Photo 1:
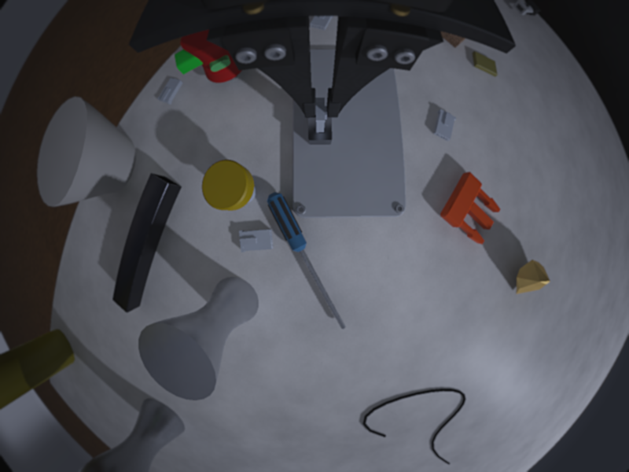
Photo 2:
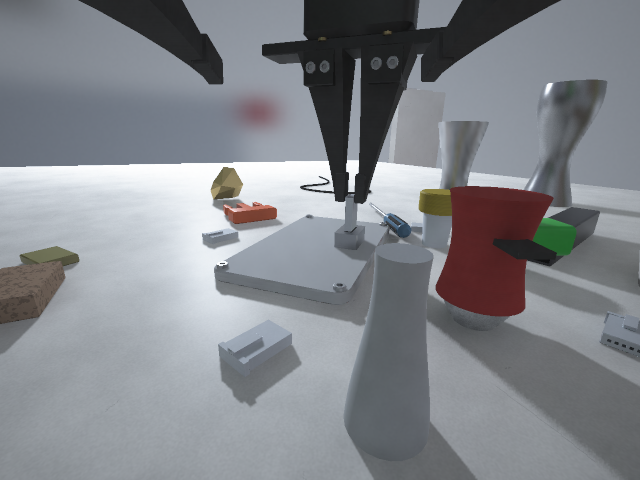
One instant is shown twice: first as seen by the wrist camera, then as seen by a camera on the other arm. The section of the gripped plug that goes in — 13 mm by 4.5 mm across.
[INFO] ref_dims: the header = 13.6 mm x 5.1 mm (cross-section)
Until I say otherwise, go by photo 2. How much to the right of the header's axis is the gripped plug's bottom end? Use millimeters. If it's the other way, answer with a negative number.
0.0
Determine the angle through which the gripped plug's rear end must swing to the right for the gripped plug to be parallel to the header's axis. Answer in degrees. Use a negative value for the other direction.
0
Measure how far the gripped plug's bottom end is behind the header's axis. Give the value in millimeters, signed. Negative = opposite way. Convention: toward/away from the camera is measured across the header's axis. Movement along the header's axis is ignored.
0.0
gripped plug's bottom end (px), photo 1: (320, 123)
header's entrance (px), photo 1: (320, 123)
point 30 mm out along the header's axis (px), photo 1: (320, 102)
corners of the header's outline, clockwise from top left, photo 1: (315, 113), (323, 113), (324, 133), (316, 133)
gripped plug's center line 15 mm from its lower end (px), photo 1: (320, 113)
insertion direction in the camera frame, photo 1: [-0.01, -0.06, 1.00]
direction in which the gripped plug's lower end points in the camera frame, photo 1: [-0.01, -0.06, 1.00]
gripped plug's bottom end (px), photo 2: (350, 229)
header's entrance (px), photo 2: (350, 229)
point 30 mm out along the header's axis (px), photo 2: (352, 182)
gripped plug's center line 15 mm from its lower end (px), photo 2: (351, 206)
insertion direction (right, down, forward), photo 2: [-0.02, 0.95, 0.31]
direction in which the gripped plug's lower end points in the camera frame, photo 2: [-0.02, 0.95, 0.31]
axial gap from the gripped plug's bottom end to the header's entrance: 0.2 mm
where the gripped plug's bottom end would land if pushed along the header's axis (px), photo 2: (350, 229)
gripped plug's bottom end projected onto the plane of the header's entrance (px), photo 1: (320, 123)
